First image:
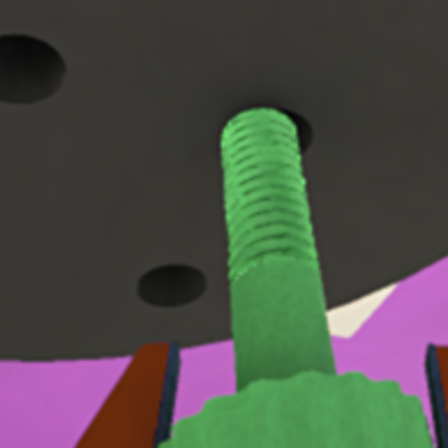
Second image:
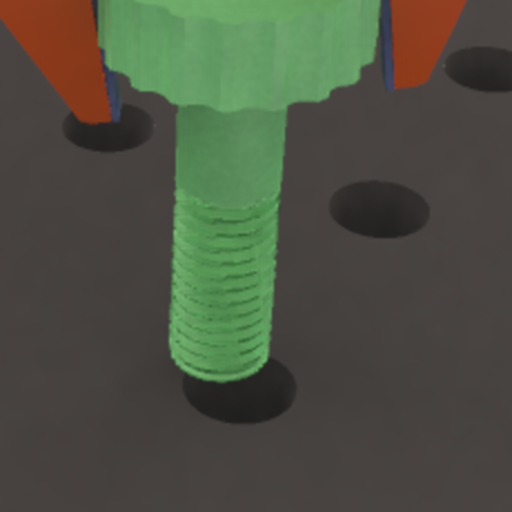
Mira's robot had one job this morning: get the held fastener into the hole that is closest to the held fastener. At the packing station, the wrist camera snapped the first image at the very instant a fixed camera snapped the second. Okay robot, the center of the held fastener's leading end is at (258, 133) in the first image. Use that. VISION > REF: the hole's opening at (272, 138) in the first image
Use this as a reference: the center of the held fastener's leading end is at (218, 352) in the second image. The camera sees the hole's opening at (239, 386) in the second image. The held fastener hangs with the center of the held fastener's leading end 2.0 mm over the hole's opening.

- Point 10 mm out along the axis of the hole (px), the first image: (279, 190)
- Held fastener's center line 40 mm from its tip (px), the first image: (291, 418)
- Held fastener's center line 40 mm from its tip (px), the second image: (234, 59)
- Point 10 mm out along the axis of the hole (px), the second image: (243, 320)
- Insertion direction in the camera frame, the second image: [0.03, 0.78, 0.62]
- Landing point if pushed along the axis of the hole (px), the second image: (218, 364)
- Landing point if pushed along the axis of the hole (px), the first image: (257, 124)
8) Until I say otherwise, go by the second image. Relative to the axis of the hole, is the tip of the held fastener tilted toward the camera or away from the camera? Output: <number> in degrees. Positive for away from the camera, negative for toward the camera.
0
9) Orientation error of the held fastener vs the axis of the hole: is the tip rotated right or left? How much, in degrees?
0°
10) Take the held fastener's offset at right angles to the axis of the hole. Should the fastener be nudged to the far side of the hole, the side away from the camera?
No
